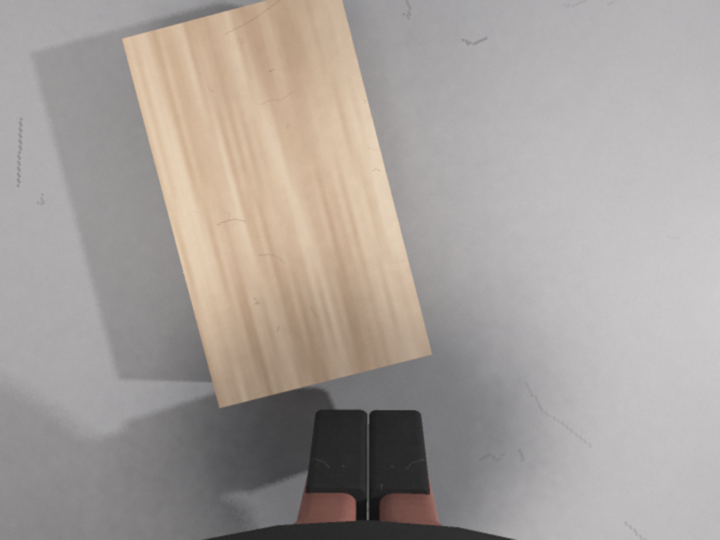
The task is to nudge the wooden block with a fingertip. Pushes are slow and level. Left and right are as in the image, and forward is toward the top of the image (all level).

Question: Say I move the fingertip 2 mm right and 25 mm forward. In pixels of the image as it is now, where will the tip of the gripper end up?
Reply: (377, 313)

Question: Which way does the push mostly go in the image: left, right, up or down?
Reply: up

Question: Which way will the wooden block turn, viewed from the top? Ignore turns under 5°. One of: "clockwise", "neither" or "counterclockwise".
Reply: counterclockwise
